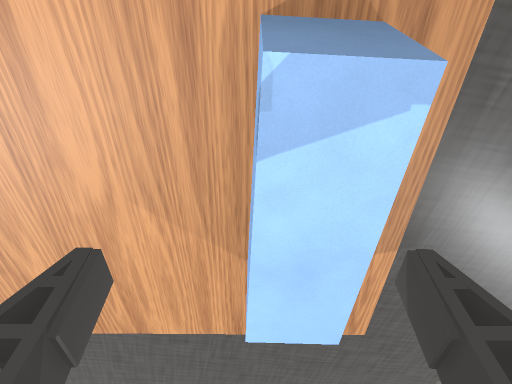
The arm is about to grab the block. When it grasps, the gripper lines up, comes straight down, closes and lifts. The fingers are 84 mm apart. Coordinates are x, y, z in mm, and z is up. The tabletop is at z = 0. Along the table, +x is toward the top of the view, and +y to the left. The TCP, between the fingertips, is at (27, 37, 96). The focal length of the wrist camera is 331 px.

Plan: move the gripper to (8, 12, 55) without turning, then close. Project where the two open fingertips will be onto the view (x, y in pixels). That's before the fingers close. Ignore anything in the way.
(213, 218) and (413, 219)

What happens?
It's held firmly, and lifts cleanly.

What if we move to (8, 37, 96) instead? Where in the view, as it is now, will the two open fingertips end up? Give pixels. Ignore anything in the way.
(123, 302) and (385, 303)

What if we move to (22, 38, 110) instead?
(87, 317) and (407, 319)

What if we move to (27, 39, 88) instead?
(109, 244) and (382, 245)

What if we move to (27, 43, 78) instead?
(107, 222) and (361, 223)

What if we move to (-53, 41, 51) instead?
(170, 297) and (325, 298)

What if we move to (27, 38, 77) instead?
(126, 220) and (377, 221)

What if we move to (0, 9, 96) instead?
(213, 317) and (462, 318)
